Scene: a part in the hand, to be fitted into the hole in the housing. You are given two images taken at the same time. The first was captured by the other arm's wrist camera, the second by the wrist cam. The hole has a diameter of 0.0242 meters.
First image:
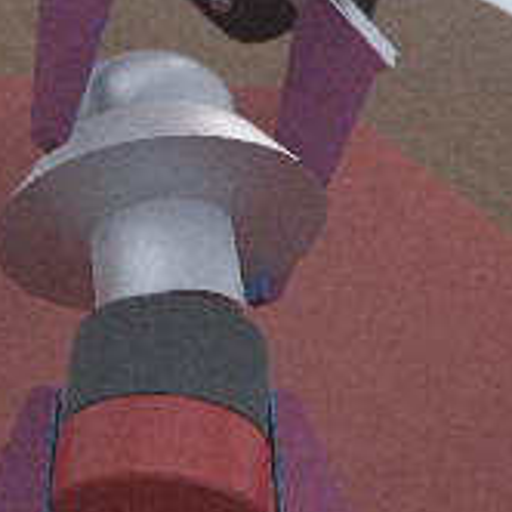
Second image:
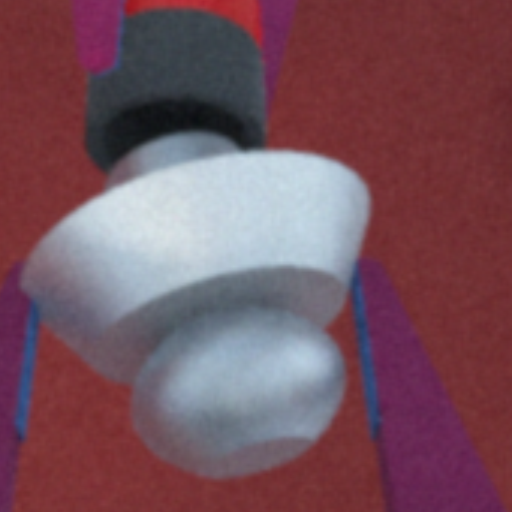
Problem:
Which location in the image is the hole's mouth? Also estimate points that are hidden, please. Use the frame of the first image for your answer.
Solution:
x=169, y=351

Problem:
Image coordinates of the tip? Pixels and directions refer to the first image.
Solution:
x=173, y=322

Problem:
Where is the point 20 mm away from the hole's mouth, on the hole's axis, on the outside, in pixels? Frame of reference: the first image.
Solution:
x=176, y=253

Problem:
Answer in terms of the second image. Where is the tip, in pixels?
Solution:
x=173, y=174

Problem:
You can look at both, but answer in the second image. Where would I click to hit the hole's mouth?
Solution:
x=175, y=146

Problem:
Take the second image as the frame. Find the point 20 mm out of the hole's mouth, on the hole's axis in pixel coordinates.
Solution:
x=174, y=252

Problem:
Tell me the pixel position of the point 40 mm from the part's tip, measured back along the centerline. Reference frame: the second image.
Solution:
x=241, y=401

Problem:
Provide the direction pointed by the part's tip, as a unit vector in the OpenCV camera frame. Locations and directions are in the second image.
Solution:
[-0.25, -0.85, 0.47]

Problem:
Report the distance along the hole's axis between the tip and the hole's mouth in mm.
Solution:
6 mm

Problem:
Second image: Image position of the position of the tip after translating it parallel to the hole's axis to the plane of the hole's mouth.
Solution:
x=174, y=146

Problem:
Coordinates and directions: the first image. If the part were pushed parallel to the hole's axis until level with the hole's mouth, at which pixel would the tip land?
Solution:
x=171, y=352

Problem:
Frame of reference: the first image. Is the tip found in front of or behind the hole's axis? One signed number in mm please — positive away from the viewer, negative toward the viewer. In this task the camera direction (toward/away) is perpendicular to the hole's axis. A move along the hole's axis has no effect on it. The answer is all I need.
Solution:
0

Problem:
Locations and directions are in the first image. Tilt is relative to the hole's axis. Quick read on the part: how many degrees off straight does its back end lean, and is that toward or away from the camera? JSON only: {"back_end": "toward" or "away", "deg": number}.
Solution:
{"back_end": "toward", "deg": 9.8}

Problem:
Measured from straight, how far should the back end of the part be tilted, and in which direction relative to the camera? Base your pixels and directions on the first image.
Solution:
9.8°, away from the camera
